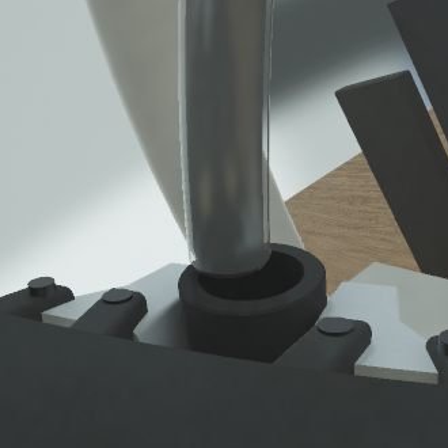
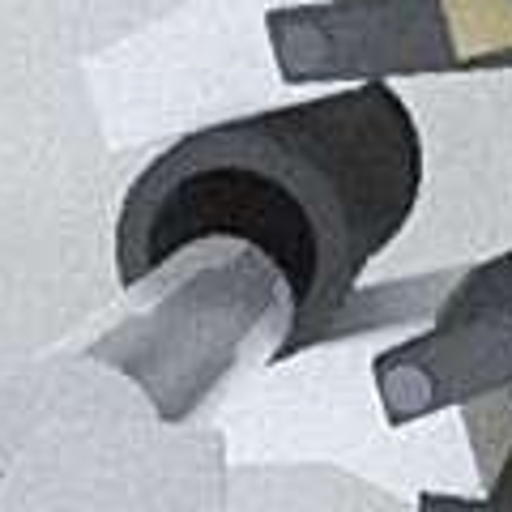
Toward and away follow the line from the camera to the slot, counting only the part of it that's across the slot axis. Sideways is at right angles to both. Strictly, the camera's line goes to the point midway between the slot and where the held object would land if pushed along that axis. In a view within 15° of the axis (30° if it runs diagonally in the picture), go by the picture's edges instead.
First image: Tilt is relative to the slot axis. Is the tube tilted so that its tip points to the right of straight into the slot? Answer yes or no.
no
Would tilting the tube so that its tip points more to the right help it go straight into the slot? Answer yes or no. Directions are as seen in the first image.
yes
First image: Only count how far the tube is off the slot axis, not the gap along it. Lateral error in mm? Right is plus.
-3 mm
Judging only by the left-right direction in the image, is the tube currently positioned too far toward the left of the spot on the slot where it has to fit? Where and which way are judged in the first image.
Yes
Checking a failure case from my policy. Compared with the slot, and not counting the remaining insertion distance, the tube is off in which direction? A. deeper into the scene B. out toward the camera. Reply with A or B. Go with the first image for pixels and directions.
A
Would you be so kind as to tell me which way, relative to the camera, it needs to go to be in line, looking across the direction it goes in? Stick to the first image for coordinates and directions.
Toward the camera
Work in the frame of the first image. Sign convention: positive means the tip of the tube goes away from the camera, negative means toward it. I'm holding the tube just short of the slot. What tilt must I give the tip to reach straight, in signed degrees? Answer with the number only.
-2
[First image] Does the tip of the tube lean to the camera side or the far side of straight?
It leans to the far side, by 2°.
